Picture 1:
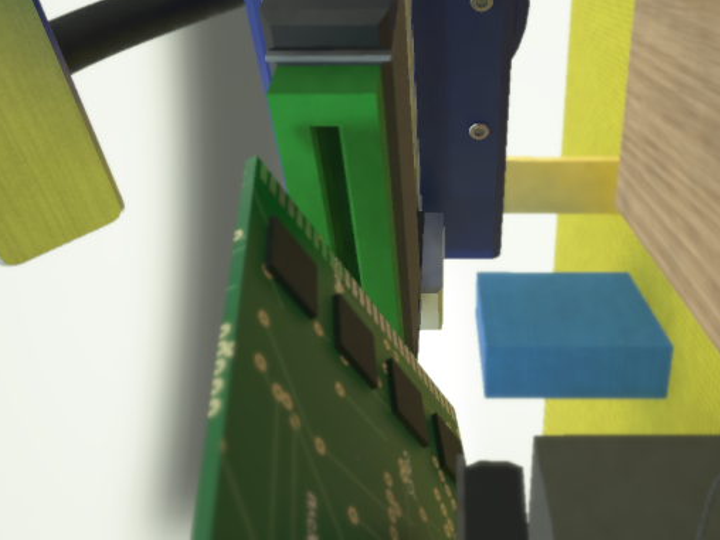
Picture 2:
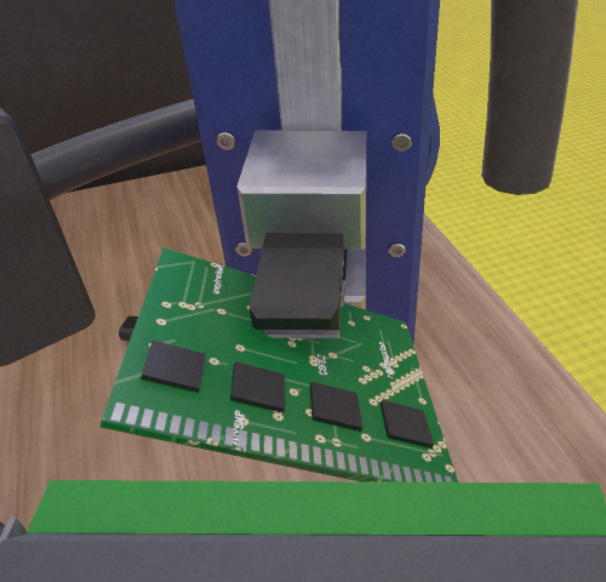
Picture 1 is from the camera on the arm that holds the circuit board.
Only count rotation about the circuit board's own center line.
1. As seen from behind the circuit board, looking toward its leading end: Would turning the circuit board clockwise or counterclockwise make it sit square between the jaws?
clockwise

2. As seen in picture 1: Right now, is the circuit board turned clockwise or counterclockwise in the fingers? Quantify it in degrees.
counterclockwise, 25.2°

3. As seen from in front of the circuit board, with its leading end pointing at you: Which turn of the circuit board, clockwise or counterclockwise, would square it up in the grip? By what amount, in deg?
counterclockwise, 25.2°

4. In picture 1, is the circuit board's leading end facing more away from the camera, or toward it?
away
